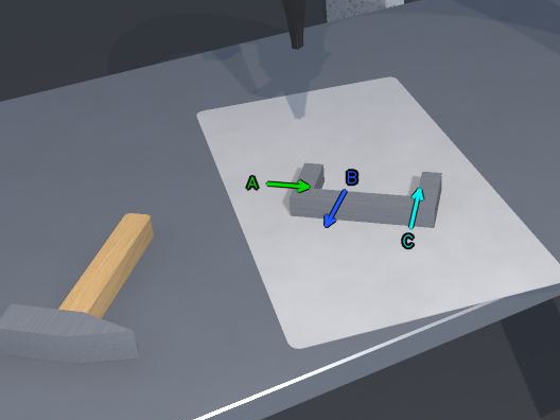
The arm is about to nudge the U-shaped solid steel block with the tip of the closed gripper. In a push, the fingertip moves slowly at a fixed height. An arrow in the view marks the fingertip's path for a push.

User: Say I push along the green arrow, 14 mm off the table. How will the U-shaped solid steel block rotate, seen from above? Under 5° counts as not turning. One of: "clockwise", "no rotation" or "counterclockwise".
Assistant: no rotation
